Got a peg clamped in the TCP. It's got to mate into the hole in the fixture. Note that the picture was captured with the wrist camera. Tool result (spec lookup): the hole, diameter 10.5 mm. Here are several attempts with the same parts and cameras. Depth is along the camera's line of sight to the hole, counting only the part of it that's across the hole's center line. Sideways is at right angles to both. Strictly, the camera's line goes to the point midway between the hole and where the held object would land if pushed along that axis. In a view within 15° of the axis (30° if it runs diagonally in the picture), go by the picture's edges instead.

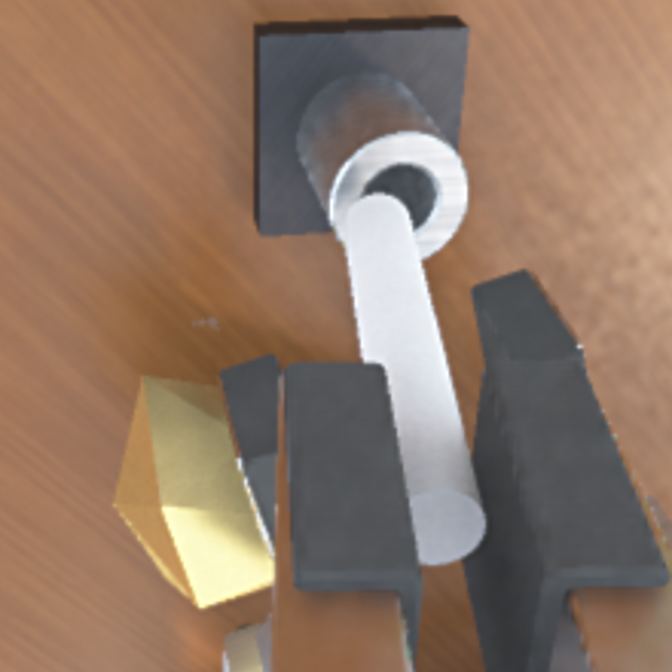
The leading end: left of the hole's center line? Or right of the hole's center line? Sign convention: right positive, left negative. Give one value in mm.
-4
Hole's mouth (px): (400,203)

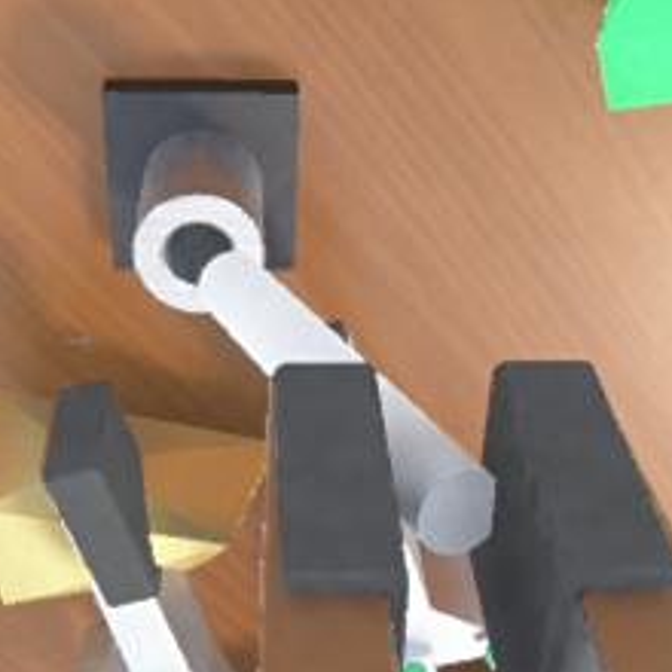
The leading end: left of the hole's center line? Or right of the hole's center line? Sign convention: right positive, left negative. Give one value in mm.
5
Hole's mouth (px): (198,256)

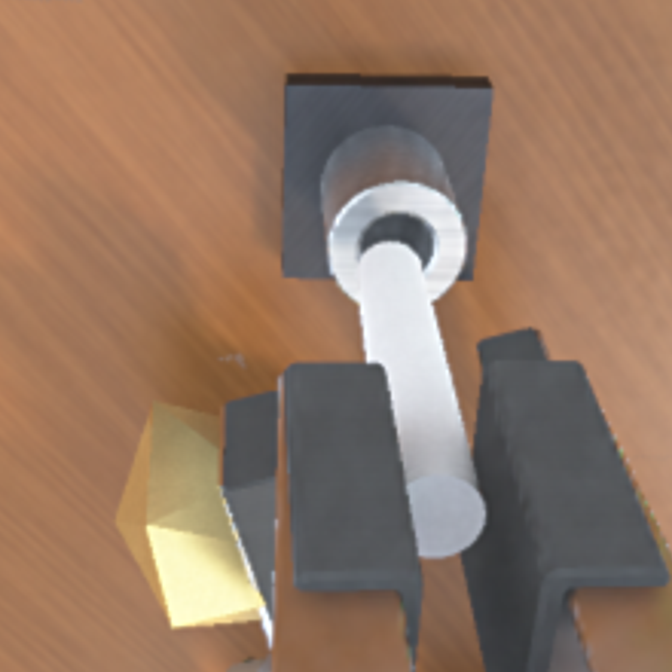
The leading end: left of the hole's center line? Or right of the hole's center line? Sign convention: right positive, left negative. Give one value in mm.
-2
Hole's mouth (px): (397,250)

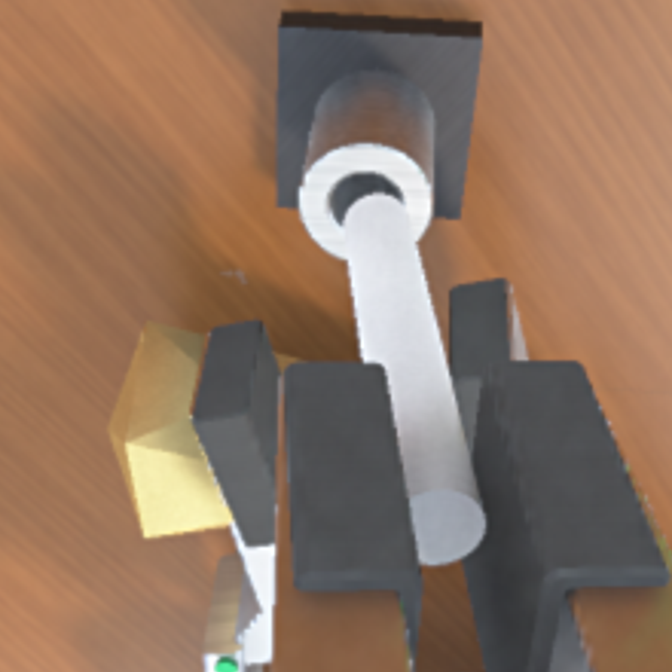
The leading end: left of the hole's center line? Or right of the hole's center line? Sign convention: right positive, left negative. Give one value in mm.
2
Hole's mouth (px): (365,207)

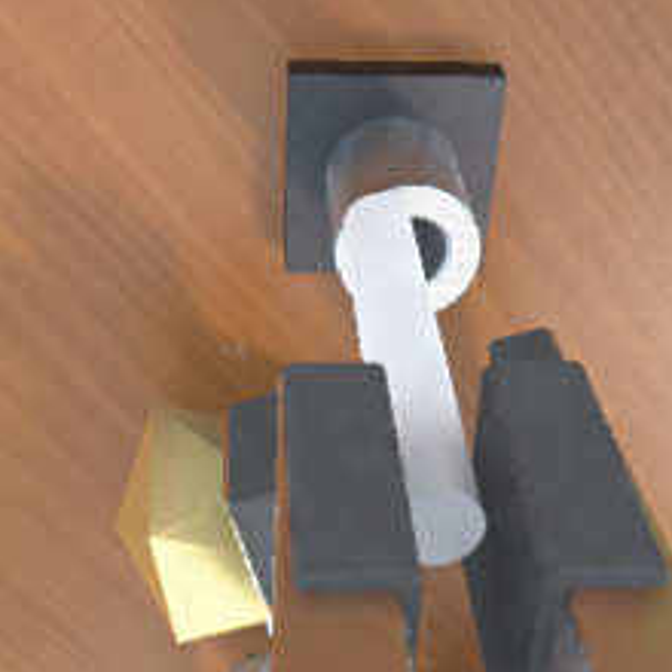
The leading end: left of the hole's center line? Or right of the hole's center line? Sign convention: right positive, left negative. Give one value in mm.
-3
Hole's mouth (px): (409,255)

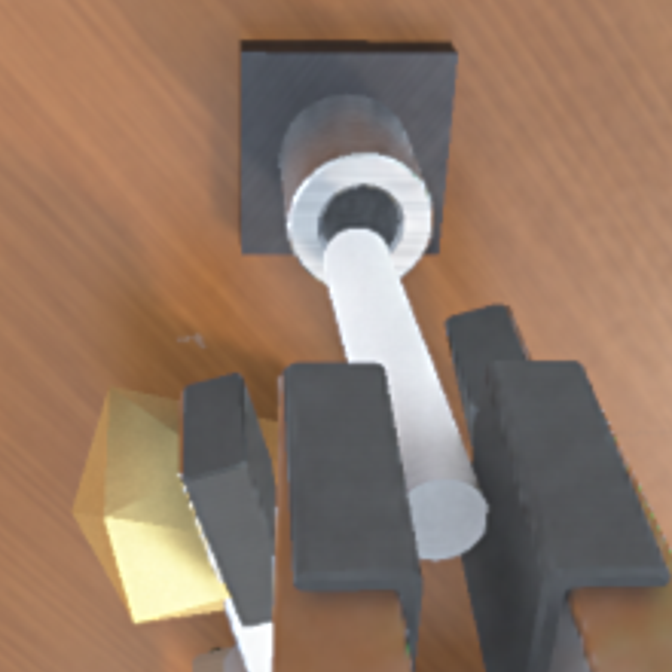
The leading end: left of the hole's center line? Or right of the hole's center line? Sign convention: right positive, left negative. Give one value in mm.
-2
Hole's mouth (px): (361,225)
